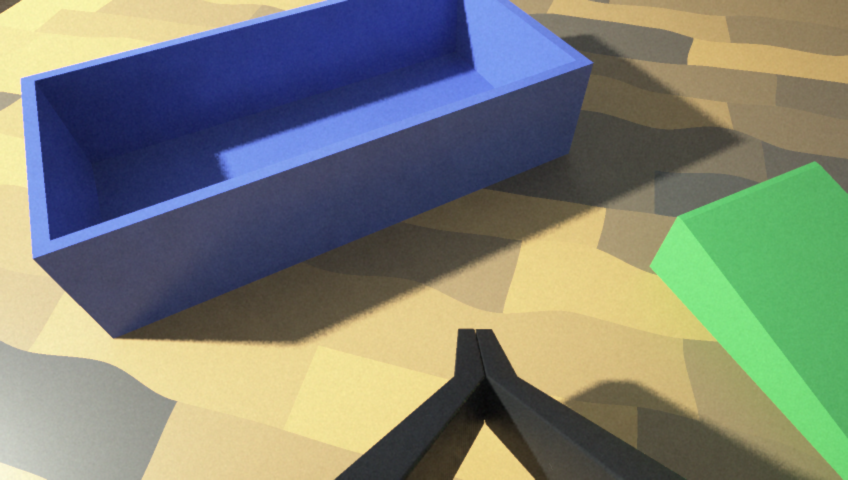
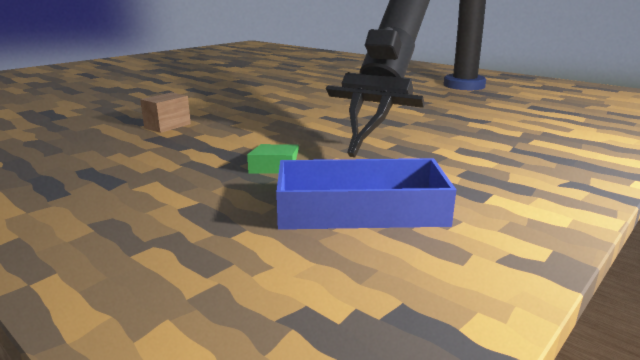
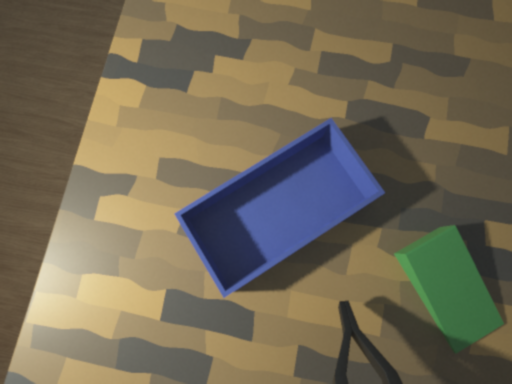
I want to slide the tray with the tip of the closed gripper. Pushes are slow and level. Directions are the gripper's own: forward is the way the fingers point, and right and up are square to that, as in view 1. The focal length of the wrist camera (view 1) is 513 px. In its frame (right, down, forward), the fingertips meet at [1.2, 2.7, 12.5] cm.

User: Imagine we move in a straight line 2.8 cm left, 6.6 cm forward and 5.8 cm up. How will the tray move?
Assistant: It slides, and turns counterclockwise by about 15° (seen from above).
